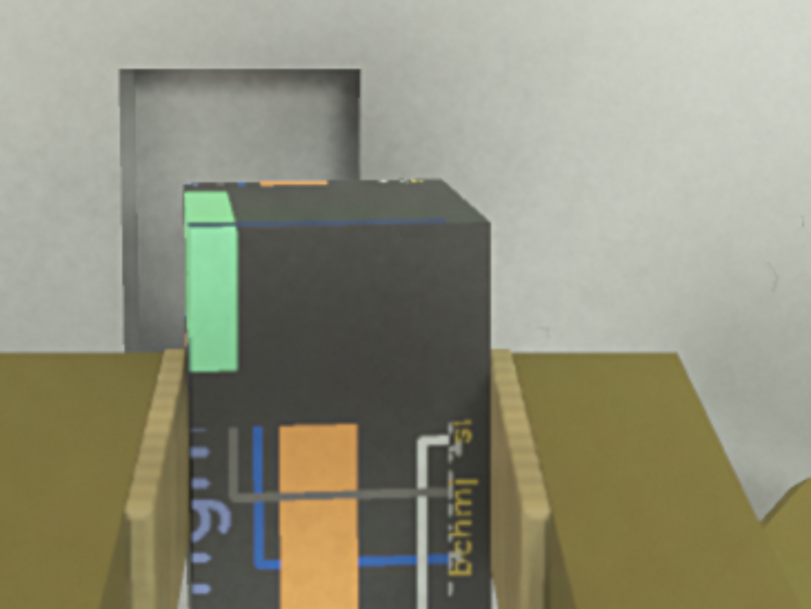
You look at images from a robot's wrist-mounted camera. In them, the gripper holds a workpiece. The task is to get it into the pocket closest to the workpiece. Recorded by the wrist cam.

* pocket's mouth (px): [241, 246]
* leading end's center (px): [314, 380]
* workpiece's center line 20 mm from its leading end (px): [338, 449]
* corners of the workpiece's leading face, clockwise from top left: [183, 182], [441, 178], [442, 574], [187, 582]
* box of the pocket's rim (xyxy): [118, 68, 361, 420]
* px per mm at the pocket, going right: 12.0
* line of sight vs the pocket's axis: 16°
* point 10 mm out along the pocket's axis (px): [235, 282]
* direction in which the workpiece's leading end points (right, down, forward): [-0.09, -0.05, 1.00]
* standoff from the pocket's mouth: 24 mm
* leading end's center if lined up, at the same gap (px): [226, 340]
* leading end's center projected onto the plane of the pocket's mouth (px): [317, 281]
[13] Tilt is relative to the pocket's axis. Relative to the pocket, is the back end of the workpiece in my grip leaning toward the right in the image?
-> Yes
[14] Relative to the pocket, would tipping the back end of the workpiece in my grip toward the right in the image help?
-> No
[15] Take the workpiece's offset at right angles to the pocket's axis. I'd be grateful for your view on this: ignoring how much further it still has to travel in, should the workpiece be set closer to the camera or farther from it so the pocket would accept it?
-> closer
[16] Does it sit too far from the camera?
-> Yes.
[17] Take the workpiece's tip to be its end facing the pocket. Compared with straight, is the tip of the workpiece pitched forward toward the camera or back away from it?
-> The tip is pitched back away from the camera.
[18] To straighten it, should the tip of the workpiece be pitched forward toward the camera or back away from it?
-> The tip should be pitched forward toward the camera.
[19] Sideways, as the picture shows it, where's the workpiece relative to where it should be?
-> Too far right
